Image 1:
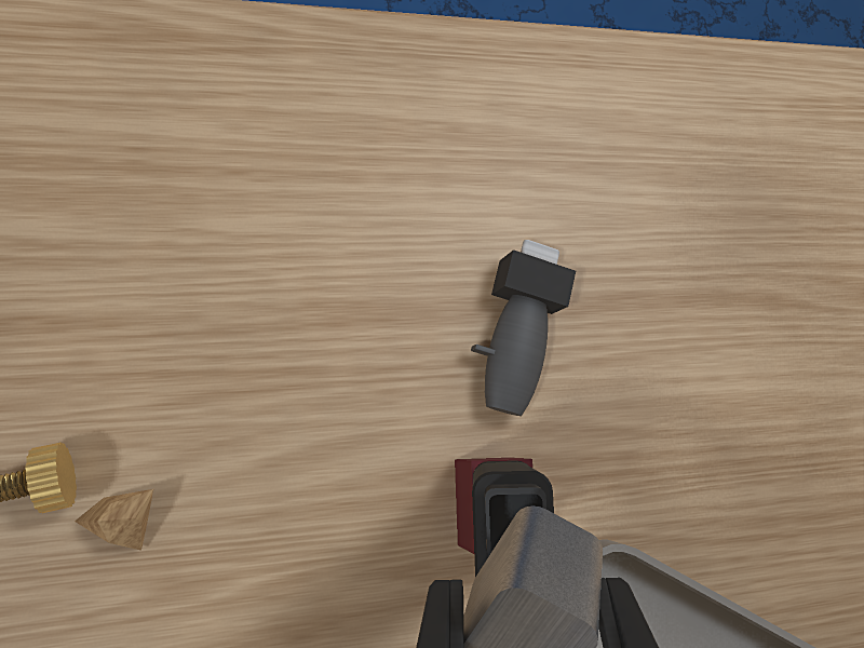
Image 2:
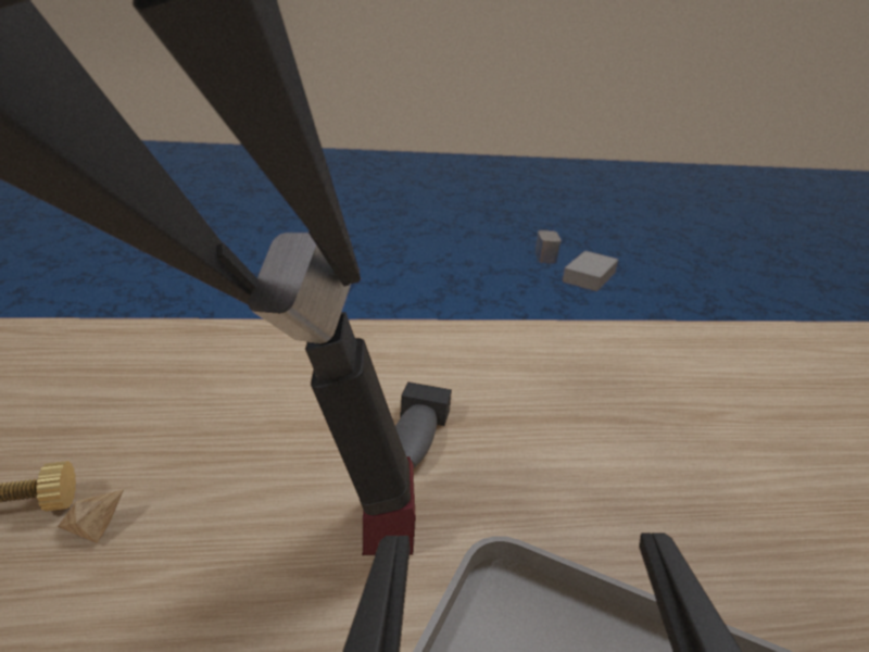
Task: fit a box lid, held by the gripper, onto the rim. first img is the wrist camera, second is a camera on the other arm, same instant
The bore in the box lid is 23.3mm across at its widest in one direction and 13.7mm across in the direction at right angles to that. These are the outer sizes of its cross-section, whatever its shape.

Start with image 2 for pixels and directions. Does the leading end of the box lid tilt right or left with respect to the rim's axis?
right
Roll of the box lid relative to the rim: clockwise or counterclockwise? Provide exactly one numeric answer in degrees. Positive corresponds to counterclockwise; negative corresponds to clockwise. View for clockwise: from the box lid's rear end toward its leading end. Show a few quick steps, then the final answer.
Across its leading end, its midline runs from (308, 342) to (334, 268)
Matched to the rim, that would run from (327, 338) to (316, 272)
So it's rolled about 30° clockwise
Answer: -30
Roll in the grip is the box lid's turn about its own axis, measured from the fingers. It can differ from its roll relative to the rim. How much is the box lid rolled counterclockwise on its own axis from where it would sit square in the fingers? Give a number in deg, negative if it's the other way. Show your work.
Across its leading end, its midline runs from (308, 342) to (334, 268)
Square in the fingers, that would run from (325, 339) to (318, 271)
So it's rolled about 27° clockwise
Answer: -27
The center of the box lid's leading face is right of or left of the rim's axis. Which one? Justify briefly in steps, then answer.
Leading end at (322, 304), rim at (326, 330)
Gap along the axis ≈ 10.9 mm
Pushed straight on, it lands at (332, 332)
Its miss has a component of 5.2 px right
Scale that way ≈ 3.01 px/mm
Offset = 5.2 / 3.01 = 1.7 mm
Answer: right
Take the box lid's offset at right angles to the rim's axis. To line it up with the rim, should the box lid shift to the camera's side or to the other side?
the other side
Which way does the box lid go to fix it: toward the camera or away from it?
Away from the camera, 3.6 mm.
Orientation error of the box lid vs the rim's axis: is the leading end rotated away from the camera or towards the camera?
away
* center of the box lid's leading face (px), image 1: (535, 567)
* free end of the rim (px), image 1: (517, 542)
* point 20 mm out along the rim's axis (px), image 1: (524, 559)
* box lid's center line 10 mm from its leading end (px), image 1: (528, 605)
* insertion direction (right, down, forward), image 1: [0.08, 0.16, 0.98]
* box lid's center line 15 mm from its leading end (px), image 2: (295, 282)
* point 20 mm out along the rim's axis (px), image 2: (306, 278)
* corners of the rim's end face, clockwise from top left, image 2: (312, 319), (346, 310), (342, 342), (303, 351)
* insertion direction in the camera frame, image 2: [0.24, 0.85, 0.47]
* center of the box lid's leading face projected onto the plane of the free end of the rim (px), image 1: (531, 557)
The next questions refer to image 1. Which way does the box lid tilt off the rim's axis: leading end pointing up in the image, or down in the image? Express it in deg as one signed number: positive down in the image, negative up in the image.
-30
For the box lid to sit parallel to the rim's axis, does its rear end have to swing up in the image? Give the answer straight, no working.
yes
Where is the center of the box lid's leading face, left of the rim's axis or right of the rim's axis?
right
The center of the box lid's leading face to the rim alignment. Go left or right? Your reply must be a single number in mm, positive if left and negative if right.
2.7
